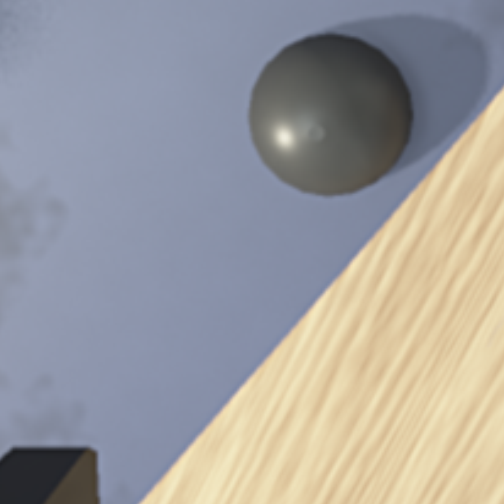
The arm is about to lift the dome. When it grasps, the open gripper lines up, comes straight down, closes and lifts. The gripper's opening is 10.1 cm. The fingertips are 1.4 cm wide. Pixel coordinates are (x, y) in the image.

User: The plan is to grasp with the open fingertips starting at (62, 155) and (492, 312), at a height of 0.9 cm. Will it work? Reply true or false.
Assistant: false
